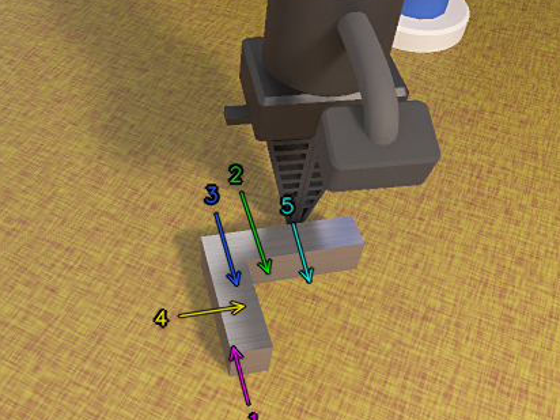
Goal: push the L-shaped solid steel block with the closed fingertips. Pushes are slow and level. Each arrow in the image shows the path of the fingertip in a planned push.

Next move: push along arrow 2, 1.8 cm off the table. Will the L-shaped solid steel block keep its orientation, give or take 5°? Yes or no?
Yes
